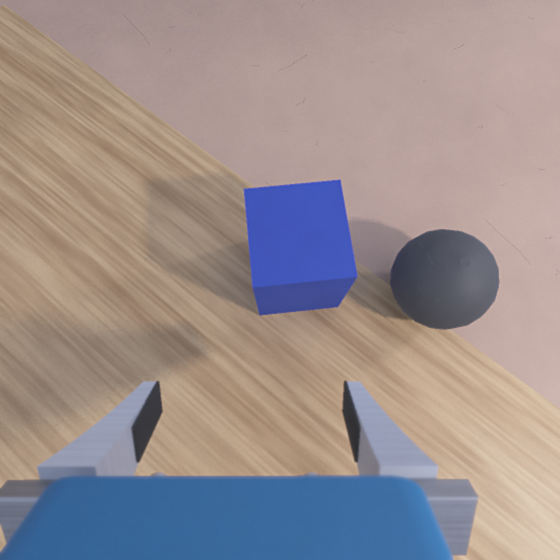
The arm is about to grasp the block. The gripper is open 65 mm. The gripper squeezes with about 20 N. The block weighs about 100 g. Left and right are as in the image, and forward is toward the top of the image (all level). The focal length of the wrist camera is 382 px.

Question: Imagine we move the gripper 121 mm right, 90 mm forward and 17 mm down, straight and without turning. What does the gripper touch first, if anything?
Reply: The block

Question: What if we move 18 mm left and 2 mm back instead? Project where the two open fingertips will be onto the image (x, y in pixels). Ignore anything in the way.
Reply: [110, 401] and [292, 401]
